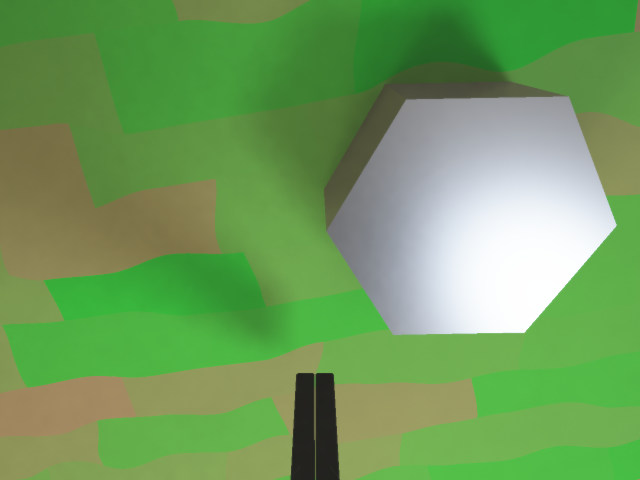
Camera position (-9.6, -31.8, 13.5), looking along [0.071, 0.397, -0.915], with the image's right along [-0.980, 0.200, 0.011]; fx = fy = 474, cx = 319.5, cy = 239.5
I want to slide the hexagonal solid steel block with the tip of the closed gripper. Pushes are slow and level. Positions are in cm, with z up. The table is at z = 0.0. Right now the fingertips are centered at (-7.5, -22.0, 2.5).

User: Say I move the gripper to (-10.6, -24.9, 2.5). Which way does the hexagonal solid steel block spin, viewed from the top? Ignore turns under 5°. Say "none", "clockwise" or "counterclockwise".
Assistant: none
